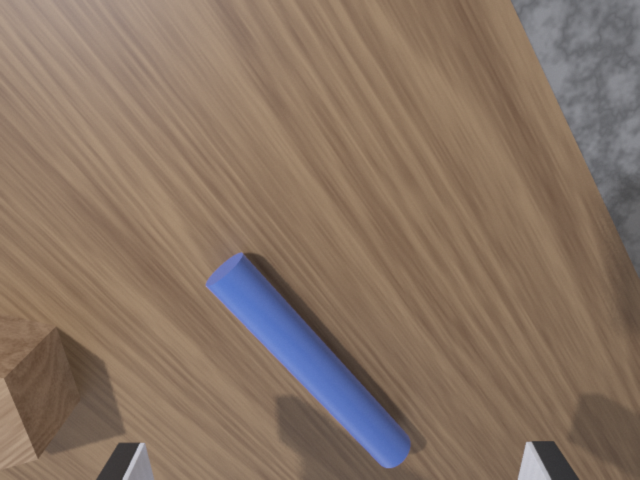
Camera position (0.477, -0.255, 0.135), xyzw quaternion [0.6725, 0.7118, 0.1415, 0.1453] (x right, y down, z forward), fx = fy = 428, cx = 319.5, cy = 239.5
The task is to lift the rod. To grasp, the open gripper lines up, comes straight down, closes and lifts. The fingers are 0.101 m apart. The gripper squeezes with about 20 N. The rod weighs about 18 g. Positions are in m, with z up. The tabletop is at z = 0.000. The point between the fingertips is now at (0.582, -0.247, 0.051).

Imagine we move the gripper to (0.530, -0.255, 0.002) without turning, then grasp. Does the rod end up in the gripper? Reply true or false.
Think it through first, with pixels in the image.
Open fingertips: (166, 231) and (470, 226)
Their height above the table: 0.002 m
Way in: clear.
The fingers overlap it by 0.013 m from their tips.
They only catch its edge, so the first finger pushes it aside.
Answer: false

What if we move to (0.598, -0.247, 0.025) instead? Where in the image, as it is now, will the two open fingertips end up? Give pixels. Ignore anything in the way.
(185, 436) and (475, 435)
